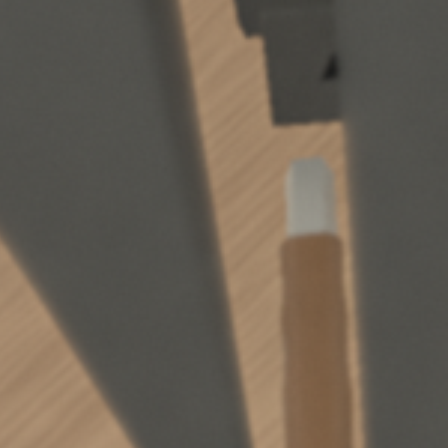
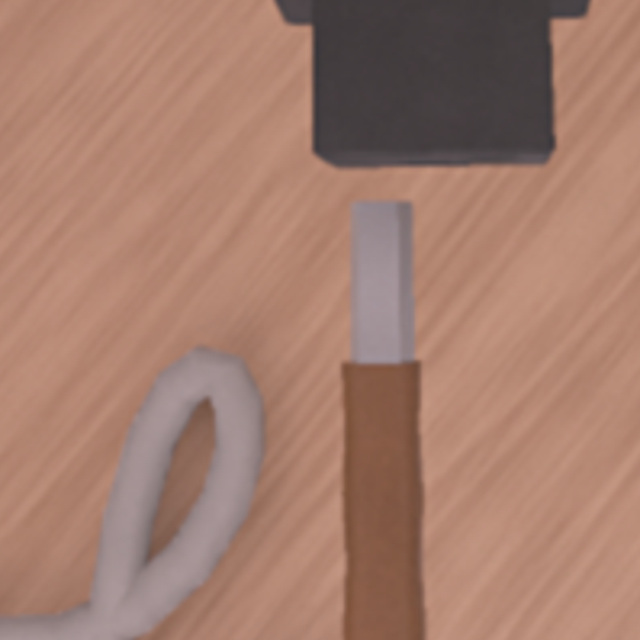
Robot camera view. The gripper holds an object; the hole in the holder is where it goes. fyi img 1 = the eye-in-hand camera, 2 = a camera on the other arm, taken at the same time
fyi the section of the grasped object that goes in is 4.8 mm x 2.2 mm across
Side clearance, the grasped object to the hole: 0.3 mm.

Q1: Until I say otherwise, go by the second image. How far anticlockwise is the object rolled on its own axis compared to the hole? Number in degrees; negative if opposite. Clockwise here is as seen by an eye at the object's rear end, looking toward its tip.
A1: +3
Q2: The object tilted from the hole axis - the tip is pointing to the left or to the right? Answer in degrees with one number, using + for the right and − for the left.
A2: 0
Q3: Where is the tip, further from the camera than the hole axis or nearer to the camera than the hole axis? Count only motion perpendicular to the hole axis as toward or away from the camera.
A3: Further
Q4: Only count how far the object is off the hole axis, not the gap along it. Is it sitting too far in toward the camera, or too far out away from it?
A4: Too far out away from it
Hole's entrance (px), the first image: (351, 67)
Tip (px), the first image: (308, 166)
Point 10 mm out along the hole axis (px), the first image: (356, 136)
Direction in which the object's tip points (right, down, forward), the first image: [-0.02, -0.81, 0.59]
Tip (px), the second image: (379, 201)
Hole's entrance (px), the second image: (437, 162)
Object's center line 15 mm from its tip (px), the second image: (381, 408)
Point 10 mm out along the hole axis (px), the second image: (440, 309)
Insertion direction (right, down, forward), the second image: [-0.01, -0.98, 0.20]
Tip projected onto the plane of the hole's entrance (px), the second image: (378, 170)
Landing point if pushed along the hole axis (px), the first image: (307, 150)
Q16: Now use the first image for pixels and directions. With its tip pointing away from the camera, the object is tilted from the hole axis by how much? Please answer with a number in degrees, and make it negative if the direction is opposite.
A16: 0
